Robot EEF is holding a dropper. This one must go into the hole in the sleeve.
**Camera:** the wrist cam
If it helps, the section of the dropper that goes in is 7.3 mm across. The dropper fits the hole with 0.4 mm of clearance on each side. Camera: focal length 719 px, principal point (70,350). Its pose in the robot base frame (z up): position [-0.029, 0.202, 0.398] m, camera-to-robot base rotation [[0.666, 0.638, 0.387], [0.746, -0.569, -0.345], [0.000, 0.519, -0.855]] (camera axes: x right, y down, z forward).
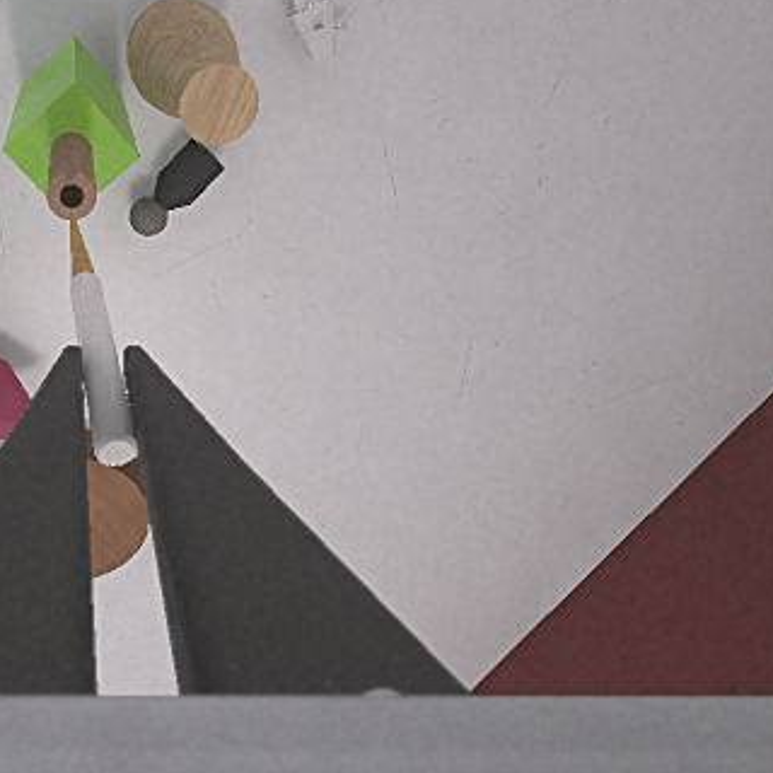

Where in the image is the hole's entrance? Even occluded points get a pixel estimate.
(71,196)
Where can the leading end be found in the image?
(71,214)
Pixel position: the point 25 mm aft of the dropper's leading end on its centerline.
(78,249)
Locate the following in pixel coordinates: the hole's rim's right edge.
(84,196)
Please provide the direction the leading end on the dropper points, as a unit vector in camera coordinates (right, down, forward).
[-0.08, -0.57, 0.82]
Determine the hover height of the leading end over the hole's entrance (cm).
0.6 cm
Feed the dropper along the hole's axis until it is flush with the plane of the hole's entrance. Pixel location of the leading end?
(71,207)
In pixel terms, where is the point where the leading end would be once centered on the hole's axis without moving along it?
(71,203)
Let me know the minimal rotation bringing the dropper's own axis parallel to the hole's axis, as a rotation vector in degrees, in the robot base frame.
[1, -6, 0]
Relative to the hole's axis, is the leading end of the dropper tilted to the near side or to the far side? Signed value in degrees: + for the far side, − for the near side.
-4
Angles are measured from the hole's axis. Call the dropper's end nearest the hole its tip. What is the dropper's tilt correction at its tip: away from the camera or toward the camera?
The tip needs 4° away from the camera.
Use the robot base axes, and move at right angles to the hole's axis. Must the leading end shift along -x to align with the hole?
yes
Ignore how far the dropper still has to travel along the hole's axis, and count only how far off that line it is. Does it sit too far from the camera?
Yes.
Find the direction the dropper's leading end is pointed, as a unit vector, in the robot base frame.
[-0.10, -0.01, -0.99]
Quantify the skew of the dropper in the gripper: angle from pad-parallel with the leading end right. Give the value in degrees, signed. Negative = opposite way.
-4
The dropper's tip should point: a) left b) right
b
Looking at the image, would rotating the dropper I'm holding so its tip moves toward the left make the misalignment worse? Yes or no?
Yes
